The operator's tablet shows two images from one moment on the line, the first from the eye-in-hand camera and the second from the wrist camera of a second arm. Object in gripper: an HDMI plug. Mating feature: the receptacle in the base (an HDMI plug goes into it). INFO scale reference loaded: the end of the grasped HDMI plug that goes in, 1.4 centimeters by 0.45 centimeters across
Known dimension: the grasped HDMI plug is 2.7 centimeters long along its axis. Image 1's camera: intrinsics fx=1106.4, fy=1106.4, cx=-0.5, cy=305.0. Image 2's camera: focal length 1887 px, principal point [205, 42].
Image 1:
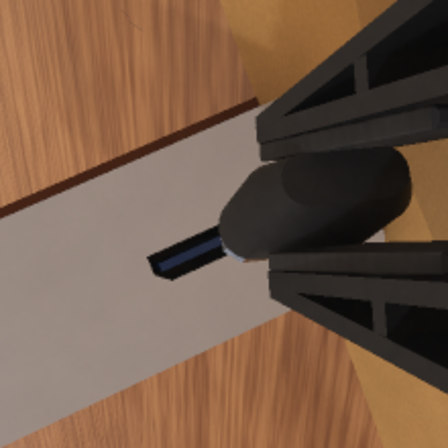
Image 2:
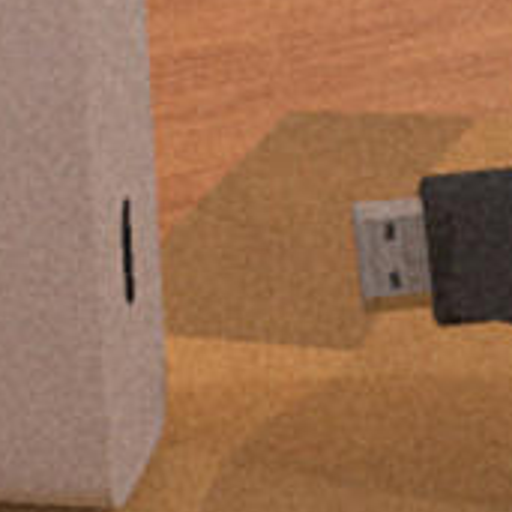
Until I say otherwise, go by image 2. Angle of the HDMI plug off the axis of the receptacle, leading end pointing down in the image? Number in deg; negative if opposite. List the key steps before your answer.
Leading end at [357, 258]
10 mm back along its center line: [435, 250]
If it were straight, that would be at [436, 260]
The difference has a component of 10.0 px up in the image
At about 7.94 px/mm, that's 10.0 / 7.94 = 1.3 mm
Its back end leans asin(1.3 / 10) = 7° that way, so its leading end points down in the image
Answer: 7
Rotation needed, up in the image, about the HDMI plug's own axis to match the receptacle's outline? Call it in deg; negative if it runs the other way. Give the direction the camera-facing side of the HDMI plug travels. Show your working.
Across its leading end, its midline runs from [351, 204] to [363, 314]
Matched to the receptacle, that would run from [353, 206] to [361, 310]
So it's rolled about 18° up in the image
Answer: -18
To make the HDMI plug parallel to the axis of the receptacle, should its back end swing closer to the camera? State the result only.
yes
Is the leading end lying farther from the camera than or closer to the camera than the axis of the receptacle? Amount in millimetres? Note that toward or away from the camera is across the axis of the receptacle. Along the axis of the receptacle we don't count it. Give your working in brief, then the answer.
Image 2: leading end at [357, 258], receptacle at [127, 253]
Image 1: leading end at [275, 242], receptacle at [193, 253]
Let g be the gap along the axis, d the offset away from image 2's camera, and s the offset downward in image 2
s ≈ 0.0 mm
In image 2 it looks 29.2 mm out along the axis: 0.97 g + 0.25 d = 29.2
In image 1 it looks 0.2 mm across the axis (down is positive): -1.0 d + 0.07 s = 0.2
Solving: g = 30.2 mm, d = -0.2 mm
Answer: closer, 0.2 mm
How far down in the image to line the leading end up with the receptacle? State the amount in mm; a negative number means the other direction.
0.0
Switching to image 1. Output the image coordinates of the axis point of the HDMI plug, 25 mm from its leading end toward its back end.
[339, 181]
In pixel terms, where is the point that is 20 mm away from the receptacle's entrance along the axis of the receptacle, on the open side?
[244, 245]
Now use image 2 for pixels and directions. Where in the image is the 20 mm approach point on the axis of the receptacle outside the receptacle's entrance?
[278, 257]
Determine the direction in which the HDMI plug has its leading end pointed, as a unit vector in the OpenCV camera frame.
[-0.99, 0.10, -0.02]
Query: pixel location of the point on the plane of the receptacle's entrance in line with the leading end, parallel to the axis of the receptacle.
[127, 253]
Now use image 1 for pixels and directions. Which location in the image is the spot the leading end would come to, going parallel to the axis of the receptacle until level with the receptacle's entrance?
[193, 254]
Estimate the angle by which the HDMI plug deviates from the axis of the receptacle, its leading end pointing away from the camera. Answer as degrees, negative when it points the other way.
6
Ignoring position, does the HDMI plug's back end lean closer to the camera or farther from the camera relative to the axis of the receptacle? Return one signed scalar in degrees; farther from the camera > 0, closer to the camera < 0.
-6
